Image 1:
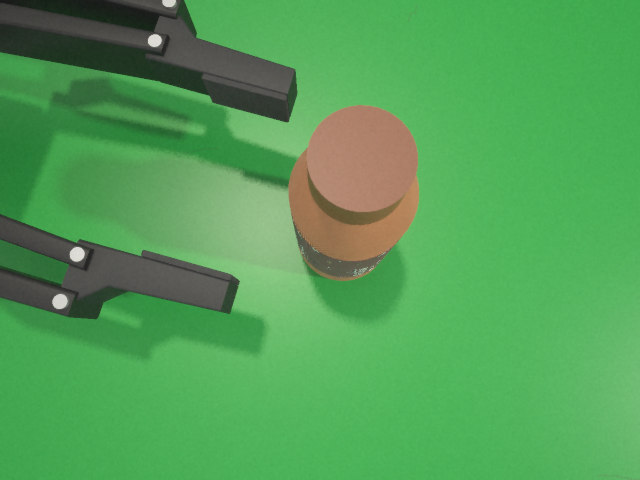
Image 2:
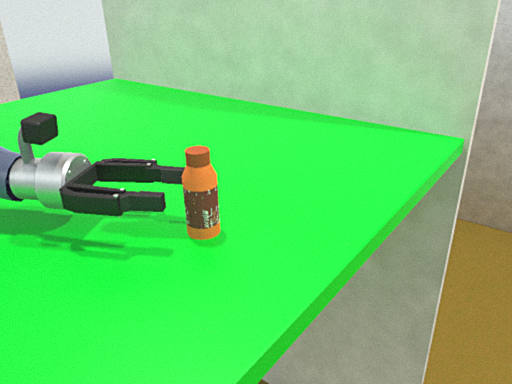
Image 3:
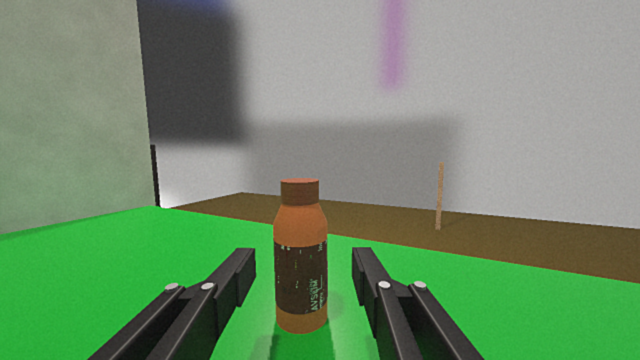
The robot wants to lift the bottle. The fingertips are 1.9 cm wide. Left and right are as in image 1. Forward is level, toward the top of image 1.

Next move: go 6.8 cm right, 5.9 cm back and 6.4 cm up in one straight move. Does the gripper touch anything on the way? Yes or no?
Yes
